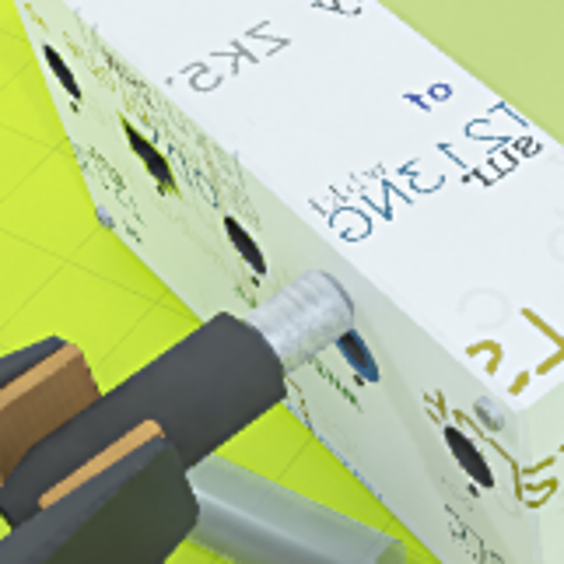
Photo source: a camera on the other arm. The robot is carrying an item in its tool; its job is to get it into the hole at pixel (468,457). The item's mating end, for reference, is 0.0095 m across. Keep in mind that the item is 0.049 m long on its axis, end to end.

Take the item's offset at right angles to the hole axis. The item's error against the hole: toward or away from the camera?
Away

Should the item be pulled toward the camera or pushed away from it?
pulled

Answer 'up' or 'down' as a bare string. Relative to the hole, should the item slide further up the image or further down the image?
down

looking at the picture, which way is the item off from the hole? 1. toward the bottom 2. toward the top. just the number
2

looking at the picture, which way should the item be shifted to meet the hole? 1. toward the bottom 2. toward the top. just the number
1

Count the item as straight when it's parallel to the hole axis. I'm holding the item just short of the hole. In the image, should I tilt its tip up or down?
Down
